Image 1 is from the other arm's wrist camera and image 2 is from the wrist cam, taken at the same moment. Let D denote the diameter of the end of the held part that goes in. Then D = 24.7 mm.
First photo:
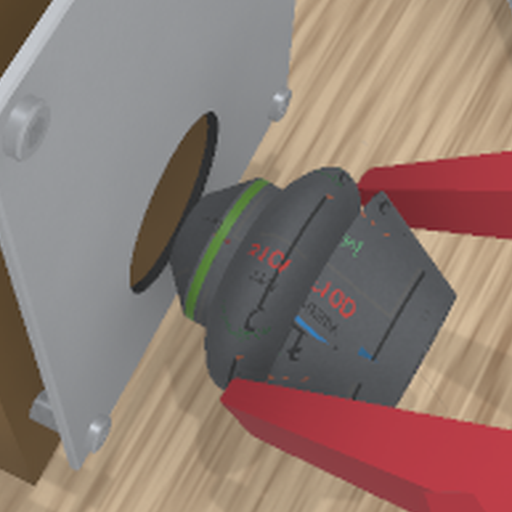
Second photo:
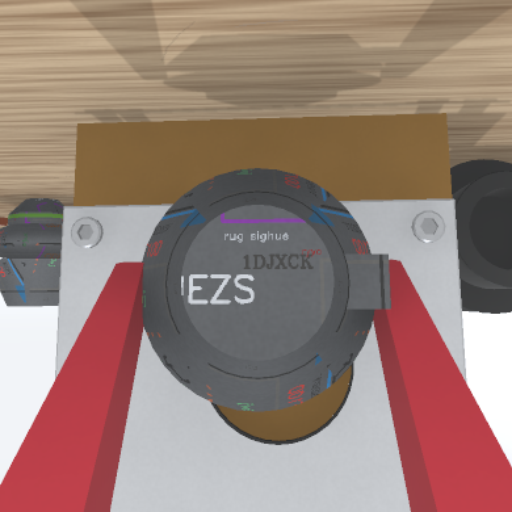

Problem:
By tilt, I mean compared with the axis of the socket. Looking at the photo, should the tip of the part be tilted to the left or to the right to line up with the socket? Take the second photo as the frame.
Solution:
To the right.
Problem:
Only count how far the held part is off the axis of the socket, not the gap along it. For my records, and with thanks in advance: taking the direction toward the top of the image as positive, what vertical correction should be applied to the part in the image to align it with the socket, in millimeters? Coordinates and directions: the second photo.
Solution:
-13.6 mm
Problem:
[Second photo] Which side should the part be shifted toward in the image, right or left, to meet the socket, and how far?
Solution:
Right, 3.6 mm
